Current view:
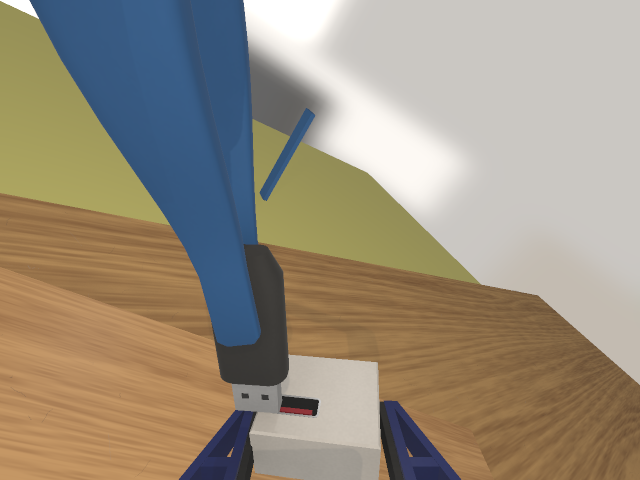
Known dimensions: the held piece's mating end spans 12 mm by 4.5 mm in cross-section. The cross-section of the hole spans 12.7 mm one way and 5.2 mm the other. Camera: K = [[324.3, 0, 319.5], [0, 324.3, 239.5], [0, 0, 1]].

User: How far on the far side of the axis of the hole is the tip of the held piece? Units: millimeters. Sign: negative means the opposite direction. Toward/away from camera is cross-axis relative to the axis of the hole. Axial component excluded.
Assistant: 2

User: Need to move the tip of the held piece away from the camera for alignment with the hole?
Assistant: no

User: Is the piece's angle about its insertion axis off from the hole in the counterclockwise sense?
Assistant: Yes.

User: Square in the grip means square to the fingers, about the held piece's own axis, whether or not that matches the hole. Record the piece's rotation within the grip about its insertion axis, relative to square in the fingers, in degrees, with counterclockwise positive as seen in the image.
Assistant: -7°

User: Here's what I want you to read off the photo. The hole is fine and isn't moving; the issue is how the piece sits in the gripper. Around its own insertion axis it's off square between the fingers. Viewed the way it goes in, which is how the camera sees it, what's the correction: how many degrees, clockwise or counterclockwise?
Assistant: 7 degrees counterclockwise
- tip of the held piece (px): (259, 405)
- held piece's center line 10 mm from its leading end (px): (256, 377)
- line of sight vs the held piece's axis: 42°
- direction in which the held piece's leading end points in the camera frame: [0.01, 0.92, 0.38]
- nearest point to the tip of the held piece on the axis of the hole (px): (294, 404)
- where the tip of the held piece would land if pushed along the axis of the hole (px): (259, 405)
